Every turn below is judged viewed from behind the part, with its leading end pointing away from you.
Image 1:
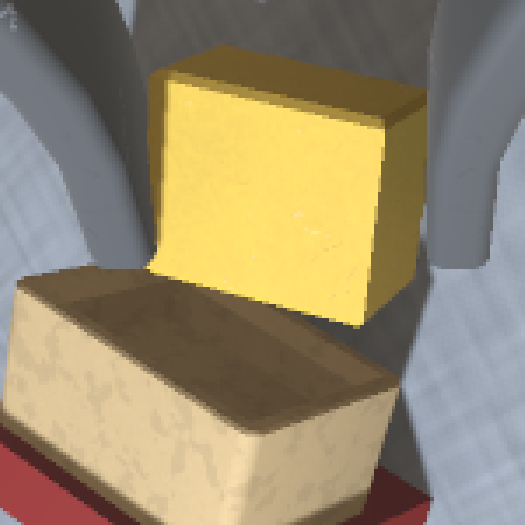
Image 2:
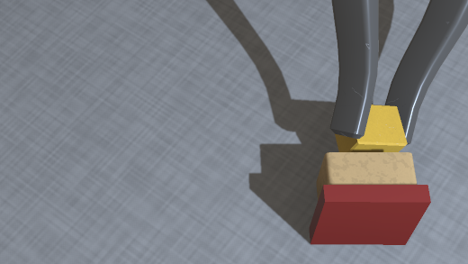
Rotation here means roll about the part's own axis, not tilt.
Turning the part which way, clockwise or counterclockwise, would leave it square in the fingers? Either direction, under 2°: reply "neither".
counterclockwise
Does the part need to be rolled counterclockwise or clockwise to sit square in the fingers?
counterclockwise
